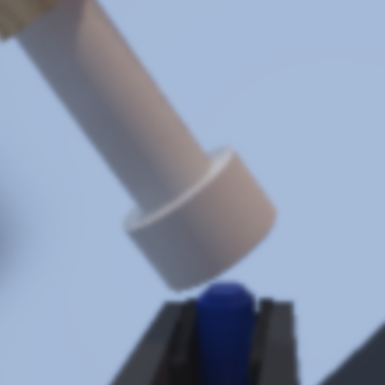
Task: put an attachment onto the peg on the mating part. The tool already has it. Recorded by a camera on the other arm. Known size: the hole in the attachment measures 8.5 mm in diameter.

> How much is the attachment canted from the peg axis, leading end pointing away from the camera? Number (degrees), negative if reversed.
3

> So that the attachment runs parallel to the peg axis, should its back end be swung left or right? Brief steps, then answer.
Leading end at (222, 248)
30 mm back along its center line: (83, 57)
If it were straight, that would be at (216, 12)
The difference has a component of 133.6 px left
At about 8.2 px/mm, that's 133.6 / 8.2 = 16.3 mm
Its back end leans asin(16.3 / 30) = 33° that way, so its leading end points right
So: Right
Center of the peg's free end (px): (225, 287)
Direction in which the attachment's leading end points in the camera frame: [0.53, 0.78, 0.33]
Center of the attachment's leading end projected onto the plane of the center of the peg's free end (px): (224, 295)
